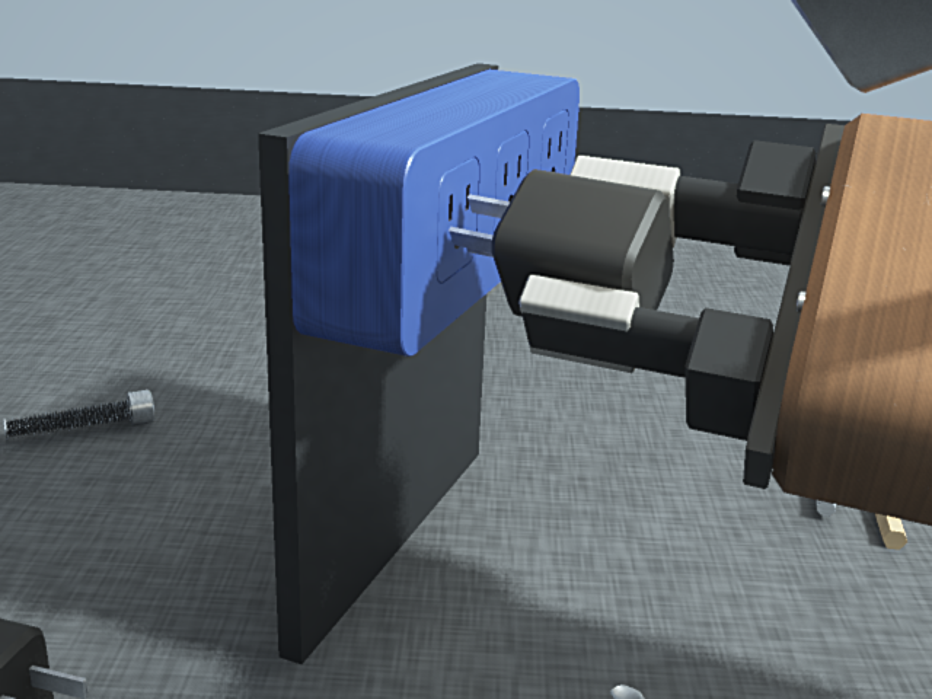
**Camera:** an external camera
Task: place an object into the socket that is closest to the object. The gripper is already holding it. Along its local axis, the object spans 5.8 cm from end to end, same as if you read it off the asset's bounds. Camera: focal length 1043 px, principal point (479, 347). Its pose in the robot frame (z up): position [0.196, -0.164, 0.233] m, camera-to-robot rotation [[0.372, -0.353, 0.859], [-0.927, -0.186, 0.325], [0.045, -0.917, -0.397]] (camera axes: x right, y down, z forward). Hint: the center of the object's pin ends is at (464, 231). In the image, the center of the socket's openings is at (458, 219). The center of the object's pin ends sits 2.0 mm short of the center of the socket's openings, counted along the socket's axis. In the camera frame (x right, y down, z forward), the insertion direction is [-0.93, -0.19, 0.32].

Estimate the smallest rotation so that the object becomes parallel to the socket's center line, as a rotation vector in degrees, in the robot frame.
[0, 0, 6]
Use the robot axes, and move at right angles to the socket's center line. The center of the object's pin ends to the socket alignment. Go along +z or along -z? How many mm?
+z, 3.2 mm
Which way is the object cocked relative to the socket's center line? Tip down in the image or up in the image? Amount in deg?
up, 2.0°
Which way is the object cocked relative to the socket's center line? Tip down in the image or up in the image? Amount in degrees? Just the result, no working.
up, 2.0°
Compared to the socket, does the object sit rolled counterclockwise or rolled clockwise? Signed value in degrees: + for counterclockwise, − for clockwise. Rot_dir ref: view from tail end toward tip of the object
33.9
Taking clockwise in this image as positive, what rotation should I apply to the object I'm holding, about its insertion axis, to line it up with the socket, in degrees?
+33.9°
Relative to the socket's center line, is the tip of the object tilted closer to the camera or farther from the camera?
farther
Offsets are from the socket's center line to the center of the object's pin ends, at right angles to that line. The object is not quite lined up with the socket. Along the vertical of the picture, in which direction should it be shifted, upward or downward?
Upward
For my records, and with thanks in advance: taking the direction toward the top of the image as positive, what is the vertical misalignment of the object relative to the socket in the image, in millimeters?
-3.0 mm
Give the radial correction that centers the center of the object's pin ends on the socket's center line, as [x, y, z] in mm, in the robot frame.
[0.0, 0.0, 3.2]
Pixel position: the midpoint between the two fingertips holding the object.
(554, 253)
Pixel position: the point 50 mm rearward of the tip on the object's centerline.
(626, 264)
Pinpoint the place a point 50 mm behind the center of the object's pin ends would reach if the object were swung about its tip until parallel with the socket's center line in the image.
(631, 258)
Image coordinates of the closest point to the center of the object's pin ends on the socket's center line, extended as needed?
(465, 220)
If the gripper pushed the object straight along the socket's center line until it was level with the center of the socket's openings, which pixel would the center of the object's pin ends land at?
(458, 230)
